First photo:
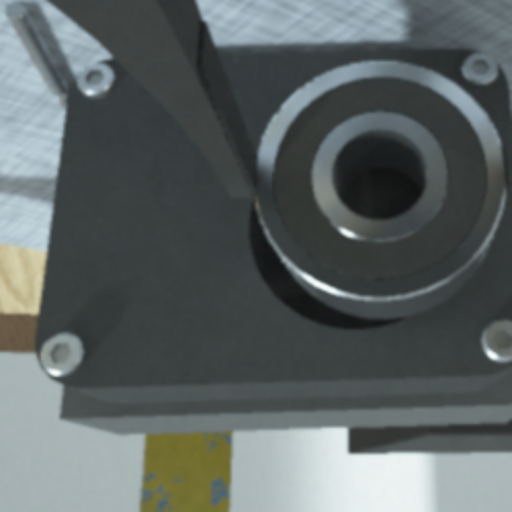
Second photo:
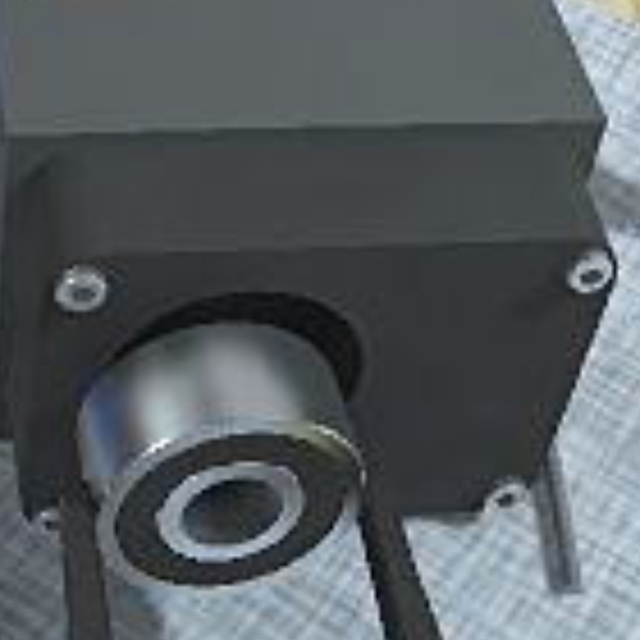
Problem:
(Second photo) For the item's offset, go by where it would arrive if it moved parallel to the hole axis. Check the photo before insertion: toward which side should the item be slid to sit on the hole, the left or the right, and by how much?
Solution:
The right, 4.7 mm

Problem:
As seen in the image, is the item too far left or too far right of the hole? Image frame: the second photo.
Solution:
Too far left

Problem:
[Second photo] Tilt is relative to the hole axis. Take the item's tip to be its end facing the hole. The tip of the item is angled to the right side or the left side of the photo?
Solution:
It is angled to the left side.

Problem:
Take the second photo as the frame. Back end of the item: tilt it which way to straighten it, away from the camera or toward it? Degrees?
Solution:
Away from the camera, 3°
